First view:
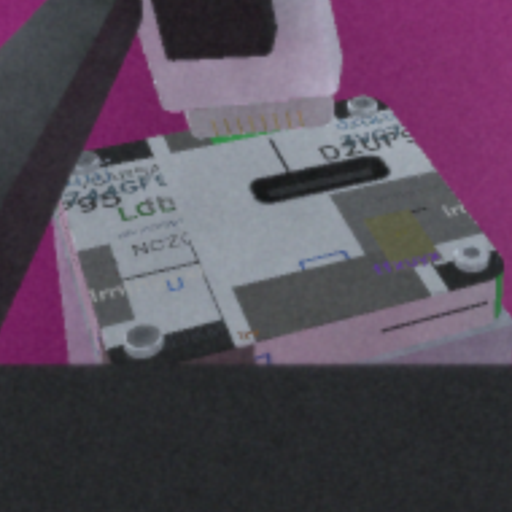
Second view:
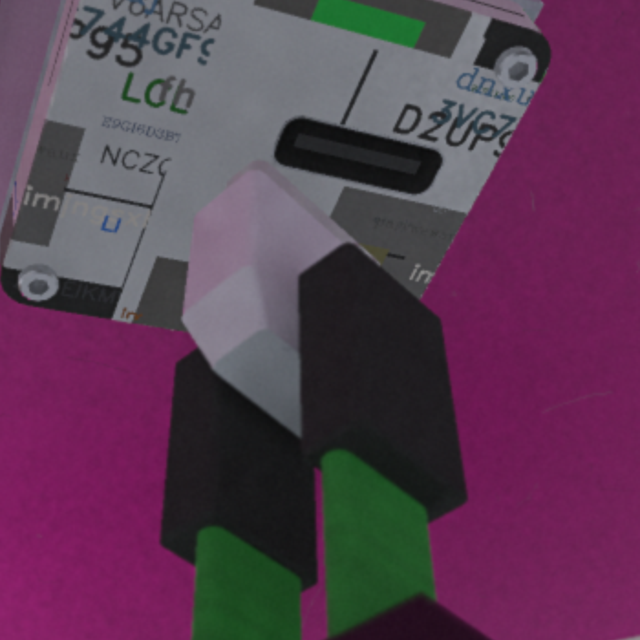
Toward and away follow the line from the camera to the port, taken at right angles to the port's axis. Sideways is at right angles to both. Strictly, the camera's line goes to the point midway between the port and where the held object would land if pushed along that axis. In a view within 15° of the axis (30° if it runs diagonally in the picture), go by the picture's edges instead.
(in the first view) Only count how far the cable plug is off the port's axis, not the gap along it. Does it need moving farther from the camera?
Yes.
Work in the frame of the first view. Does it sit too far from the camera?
No.
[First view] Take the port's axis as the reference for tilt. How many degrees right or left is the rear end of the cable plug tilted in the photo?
10° left.
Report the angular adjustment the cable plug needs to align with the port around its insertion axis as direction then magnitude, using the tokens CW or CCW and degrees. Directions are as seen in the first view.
CCW 25
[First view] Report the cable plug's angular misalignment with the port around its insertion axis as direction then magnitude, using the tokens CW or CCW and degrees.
CW 25
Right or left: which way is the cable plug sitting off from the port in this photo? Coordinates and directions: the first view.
left
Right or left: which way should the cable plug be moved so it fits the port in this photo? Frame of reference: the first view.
right
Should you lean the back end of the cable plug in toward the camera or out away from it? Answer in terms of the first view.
away
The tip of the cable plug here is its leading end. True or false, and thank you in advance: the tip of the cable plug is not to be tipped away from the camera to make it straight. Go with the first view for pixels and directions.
True
